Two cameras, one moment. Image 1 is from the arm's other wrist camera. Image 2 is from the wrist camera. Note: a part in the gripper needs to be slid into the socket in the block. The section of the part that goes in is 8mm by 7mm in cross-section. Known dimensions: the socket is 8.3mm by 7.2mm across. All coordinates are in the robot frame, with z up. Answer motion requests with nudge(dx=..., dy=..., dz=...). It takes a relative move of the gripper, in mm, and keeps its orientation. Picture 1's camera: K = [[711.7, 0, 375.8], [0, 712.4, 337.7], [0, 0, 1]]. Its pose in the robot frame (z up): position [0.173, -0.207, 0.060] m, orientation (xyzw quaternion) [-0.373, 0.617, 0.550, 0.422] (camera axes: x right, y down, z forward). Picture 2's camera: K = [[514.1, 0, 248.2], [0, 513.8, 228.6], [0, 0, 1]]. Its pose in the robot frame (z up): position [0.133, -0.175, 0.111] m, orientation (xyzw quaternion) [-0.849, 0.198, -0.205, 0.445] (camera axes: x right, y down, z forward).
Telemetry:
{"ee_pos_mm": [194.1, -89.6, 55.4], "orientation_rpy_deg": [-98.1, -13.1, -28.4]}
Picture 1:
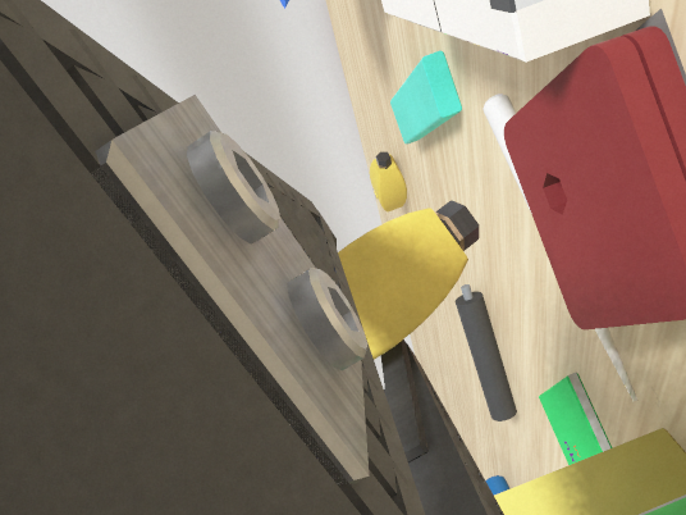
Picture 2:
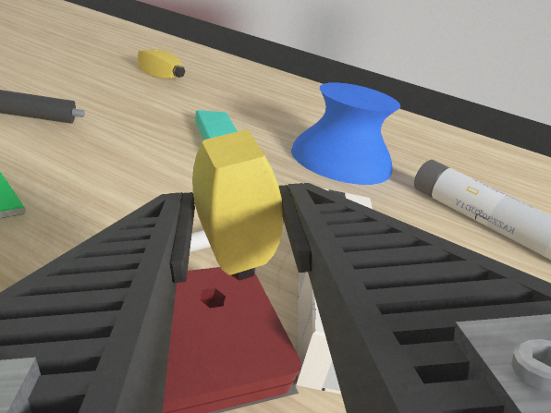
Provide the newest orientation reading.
[-98.1, -13.1, -28.4]
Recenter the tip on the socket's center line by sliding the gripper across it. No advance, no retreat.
nudge(dx=0.7, dy=9.3, dz=1.4)
